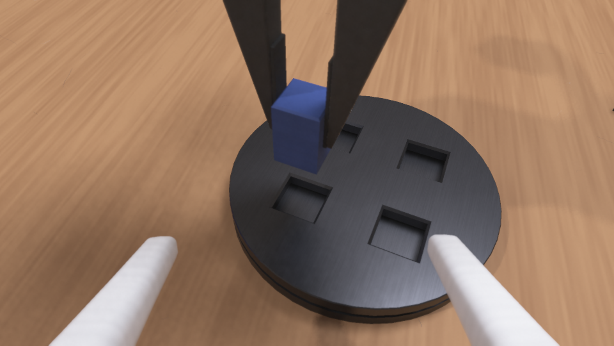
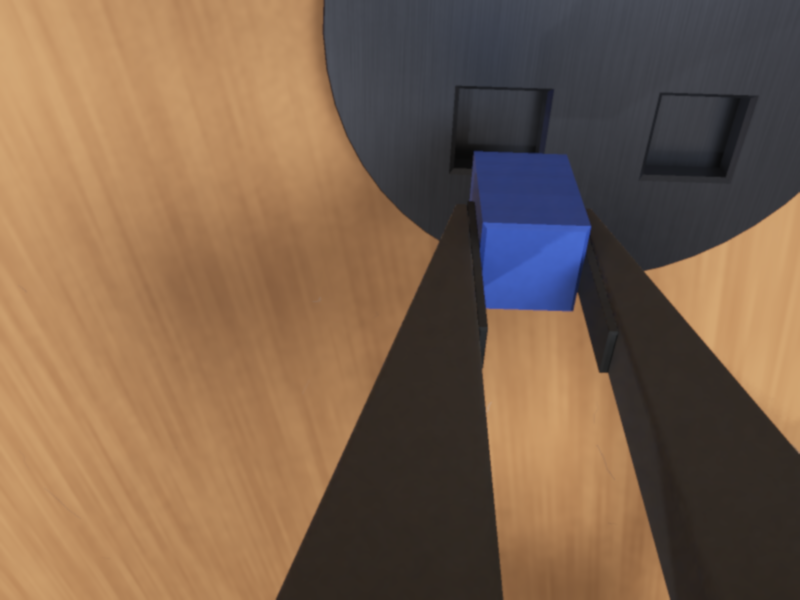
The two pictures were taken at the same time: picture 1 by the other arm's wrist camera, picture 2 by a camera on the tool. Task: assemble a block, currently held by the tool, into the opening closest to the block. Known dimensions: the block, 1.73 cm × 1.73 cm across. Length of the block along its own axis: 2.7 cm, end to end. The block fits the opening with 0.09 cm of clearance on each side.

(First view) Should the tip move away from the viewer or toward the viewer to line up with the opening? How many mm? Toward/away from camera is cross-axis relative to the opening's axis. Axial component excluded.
0 mm
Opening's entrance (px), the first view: (301, 196)
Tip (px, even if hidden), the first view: (304, 153)
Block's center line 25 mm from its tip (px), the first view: (305, 102)
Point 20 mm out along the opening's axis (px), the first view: (302, 166)
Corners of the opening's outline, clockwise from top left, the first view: (290, 174), (330, 188), (313, 221), (271, 205)
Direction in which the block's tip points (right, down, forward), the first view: [-0.02, 0.66, 0.75]
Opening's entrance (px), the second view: (499, 133)
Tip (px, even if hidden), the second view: (514, 192)
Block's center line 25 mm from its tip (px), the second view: (529, 264)
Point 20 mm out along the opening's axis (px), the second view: (507, 175)
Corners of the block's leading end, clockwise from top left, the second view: (477, 153), (561, 156), (549, 228), (470, 225)
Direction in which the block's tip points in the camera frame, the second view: [0.02, -0.60, 0.80]
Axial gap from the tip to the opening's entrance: 27 mm
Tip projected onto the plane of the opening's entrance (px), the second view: (502, 131)
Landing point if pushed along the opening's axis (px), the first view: (303, 196)
